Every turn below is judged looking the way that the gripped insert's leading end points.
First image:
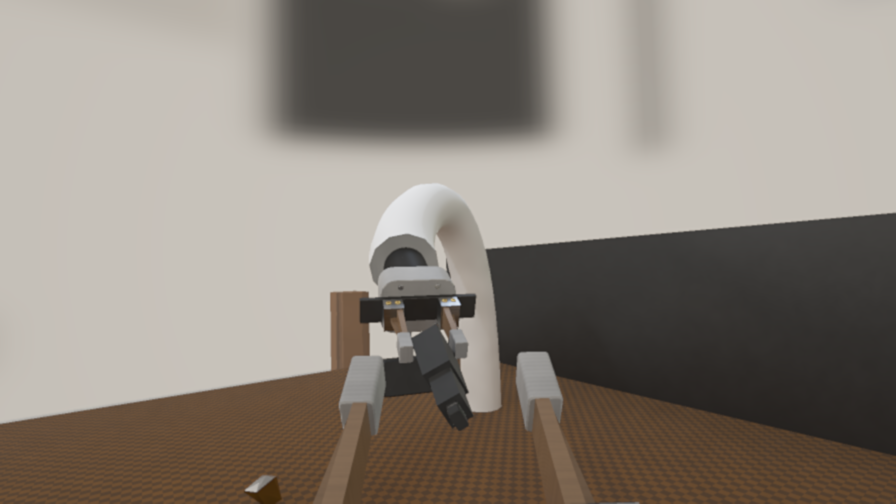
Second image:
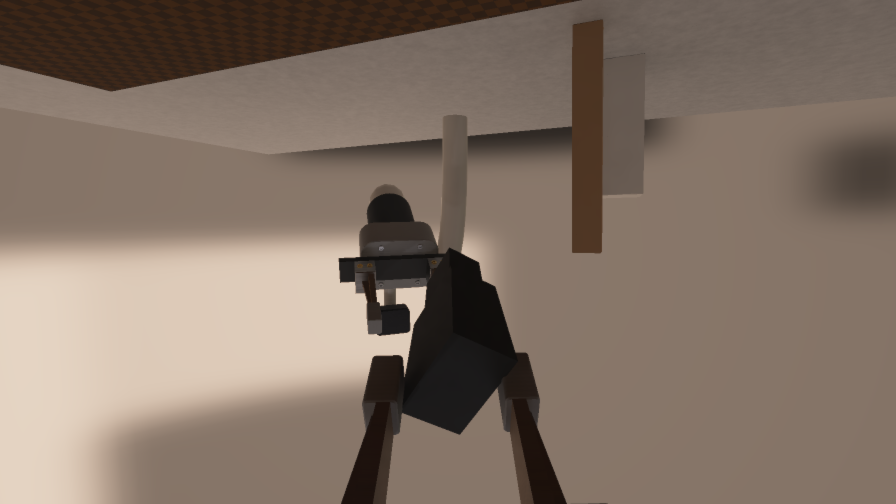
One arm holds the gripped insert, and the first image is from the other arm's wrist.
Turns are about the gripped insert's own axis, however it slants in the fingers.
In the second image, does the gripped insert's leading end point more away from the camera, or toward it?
Away

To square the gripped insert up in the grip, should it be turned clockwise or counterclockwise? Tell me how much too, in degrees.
Counterclockwise, 29.9°
